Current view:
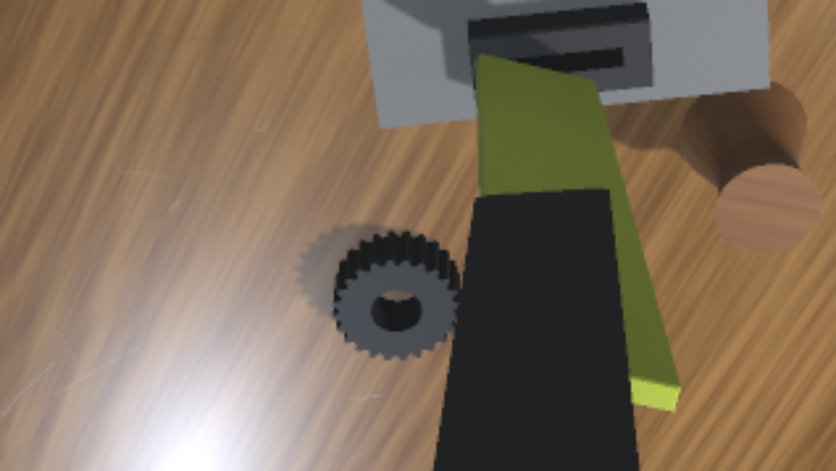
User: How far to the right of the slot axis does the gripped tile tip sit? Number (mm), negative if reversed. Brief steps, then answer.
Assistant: Tip at [535, 74], slot at [562, 63]
Gap along the axis ≈ 2.3 mm
Pushed straight in, it lands at [534, 66]
Its miss has a component of 27.9 px left
Scale that way ≈ 6.52 px/mm
Offset = 27.9 / 6.52 = 4.3 mm
Answer: -4.3

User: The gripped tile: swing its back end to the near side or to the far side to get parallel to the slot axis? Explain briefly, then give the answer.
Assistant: Tip at [535, 74]
30 mm back along its center line: [546, 146]
If it were straight, that would be at [548, 197]
The difference has a component of 46.2 px to the near side
At about 6.24 px/mm, that's 46.2 / 6.24 = 7.4 mm
Its back end leans asin(7.4 / 30) = 14° that way, so its tip points to the far side
Answer: Far side

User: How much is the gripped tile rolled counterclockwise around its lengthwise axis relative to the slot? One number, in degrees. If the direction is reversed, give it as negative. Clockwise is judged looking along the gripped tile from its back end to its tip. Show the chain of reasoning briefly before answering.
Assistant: Across its tip, its midline runs from [477, 60] to [592, 88]
Matched to the slot, that would run from [475, 81] to [594, 68]
So it's rolled about 20° clockwise
Answer: -20

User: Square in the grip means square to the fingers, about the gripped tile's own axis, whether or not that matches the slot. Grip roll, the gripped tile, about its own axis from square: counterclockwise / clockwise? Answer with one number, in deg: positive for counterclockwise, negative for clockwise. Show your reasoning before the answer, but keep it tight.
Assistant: Across its tip, its midline runs from [477, 60] to [592, 88]
Square in the fingers, that would run from [475, 81] to [594, 67]
So it's rolled about 20° clockwise
Answer: -20

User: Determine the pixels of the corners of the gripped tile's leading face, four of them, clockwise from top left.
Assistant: [479, 52], [595, 80], [590, 96], [475, 69]

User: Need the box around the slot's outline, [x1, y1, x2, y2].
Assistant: [499, 47, 624, 79]

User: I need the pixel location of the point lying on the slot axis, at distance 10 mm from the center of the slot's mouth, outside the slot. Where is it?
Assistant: [567, 99]
